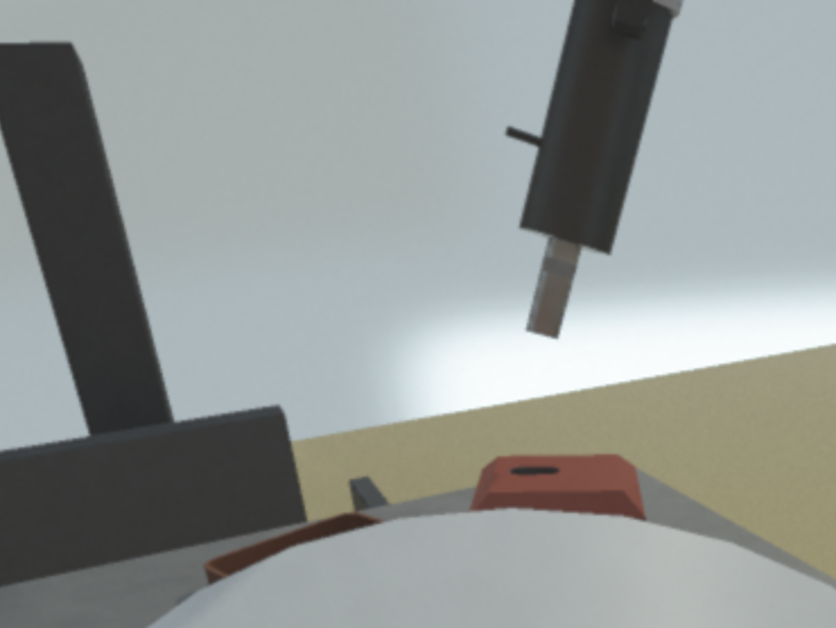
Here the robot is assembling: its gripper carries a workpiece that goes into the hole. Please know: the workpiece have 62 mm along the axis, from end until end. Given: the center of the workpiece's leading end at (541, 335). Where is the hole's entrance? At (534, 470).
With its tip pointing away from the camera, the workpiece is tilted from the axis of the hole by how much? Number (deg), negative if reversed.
-8
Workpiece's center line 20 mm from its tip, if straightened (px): (537, 184)
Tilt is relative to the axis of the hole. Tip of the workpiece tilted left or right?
Left
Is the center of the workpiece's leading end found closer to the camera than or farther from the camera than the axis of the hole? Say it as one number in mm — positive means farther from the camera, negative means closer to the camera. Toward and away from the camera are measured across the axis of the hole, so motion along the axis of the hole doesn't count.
30
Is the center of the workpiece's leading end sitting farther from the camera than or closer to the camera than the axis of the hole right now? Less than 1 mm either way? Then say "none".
Farther
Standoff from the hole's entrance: 10 mm
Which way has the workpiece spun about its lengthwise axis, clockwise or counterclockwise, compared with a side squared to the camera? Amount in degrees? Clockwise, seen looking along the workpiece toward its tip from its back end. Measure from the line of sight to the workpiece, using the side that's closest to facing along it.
Can't tell exactly from this view: probably between 7° clockwise and 23° counterclockwise. I'd look again from closer, or from another side.
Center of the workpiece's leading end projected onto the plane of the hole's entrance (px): (543, 407)
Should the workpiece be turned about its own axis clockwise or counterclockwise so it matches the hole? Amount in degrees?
Hard to tell from this view: probably between 33° clockwise and 2° clockwise. I'd look again from closer, or from another side.
